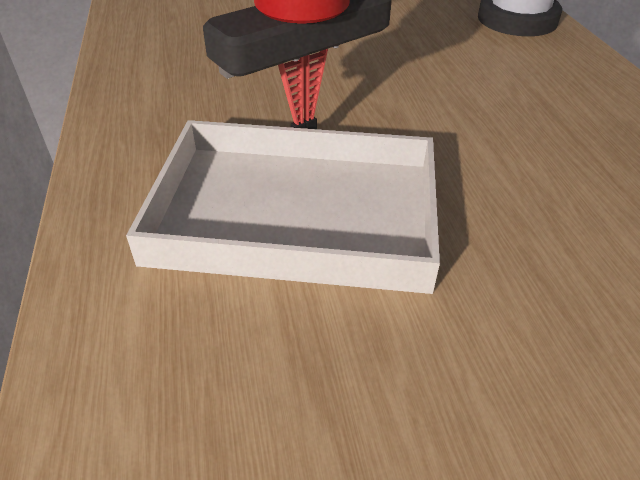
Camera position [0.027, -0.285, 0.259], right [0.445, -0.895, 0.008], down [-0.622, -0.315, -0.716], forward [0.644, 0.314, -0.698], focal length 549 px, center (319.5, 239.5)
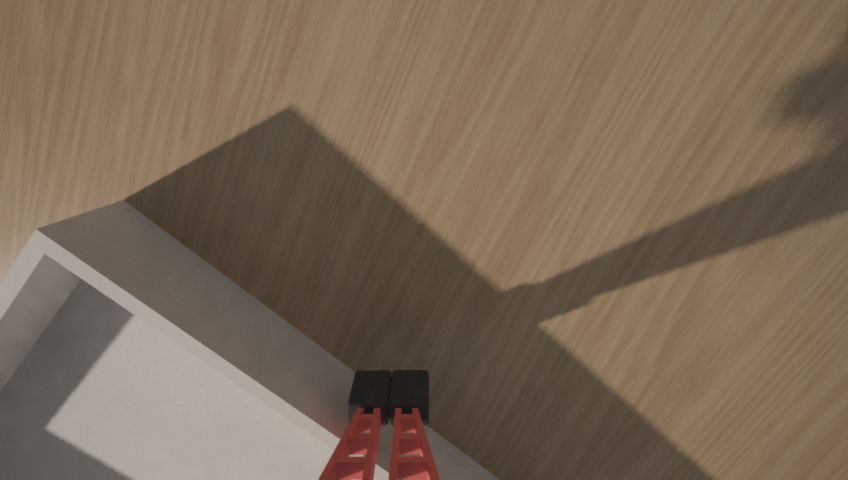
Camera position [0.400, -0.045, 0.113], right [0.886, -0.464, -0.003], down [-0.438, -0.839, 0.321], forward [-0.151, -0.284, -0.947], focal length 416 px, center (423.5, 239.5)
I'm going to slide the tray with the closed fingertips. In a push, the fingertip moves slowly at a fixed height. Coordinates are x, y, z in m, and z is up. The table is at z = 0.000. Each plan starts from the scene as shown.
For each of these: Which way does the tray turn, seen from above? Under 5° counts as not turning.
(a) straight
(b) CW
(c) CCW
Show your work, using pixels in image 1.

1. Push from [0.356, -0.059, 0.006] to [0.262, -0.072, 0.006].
Center of mass: [296, 203]
Path: [251, 126] to [196, 195]
Looking along the push, its line passes 0.071 m right of the center of mass.
Pushing on the right turns it counterclockwise.
Answer: c

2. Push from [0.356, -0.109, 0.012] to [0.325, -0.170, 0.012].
Center of mass: [296, 203]
Path: [303, 136] to [357, 179]
Looking along the push, its line passes 0.050 m left of the center of mass.
Pushing on the left turns it clockwise.
Answer: b

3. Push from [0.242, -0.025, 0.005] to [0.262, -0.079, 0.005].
Center of mass: [296, 203]
Path: [128, 193] to [205, 199]
The line of the push goes through the center of mass.
That leaves almost no lever to turn it.
Answer: a

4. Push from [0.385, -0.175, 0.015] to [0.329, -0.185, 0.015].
Center of mass: [296, 203]
Path: [394, 135] to [379, 178]
Looking along the push, its line passes 0.052 m left of the center of mass.
Pushing on the left turns it clockwise.
Answer: b

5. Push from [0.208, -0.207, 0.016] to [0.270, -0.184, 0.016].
Center of mass: [296, 203]
Path: [335, 305] to [345, 226]
Looking along the push, its line passes 0.037 m right of the center of mass.
Pushing on the right turns it counterclockwise.
Answer: c

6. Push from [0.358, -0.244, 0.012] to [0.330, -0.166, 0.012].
Center of mass: [296, 203]
Path: [469, 182] to [355, 173]
Looking along the push, its line passes 0.034 m right of the center of mass.
Pushing on the right turns it counterclockwise.
Answer: c
